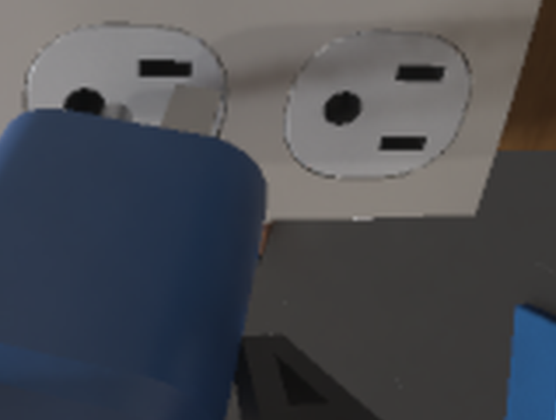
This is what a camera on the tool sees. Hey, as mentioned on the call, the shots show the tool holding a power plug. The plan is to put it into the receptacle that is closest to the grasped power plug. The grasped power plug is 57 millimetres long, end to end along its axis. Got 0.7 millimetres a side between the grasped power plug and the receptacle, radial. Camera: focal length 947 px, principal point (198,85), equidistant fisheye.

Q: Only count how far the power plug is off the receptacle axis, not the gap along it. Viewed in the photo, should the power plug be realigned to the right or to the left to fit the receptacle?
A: Left

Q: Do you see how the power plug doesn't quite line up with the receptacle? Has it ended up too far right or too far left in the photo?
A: It's ended up too far right.

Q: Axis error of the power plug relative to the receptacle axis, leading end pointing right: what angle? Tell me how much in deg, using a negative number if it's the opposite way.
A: 17

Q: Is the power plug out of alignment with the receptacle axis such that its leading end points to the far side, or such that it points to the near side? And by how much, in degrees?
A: 3° to the far side

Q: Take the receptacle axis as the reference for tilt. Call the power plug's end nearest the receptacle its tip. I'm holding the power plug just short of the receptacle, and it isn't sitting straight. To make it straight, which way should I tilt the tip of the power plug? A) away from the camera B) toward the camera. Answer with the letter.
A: B

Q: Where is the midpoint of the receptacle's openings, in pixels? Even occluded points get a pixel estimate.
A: (126,106)

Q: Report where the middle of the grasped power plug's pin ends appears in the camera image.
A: (158,122)

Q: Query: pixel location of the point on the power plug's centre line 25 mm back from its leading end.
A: (114,237)

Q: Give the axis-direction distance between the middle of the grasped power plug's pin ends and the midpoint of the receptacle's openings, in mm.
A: 4

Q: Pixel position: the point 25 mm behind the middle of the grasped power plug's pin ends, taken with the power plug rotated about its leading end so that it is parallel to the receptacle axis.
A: (176,243)

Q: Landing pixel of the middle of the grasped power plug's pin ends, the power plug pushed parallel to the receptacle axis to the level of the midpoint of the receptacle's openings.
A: (156,105)
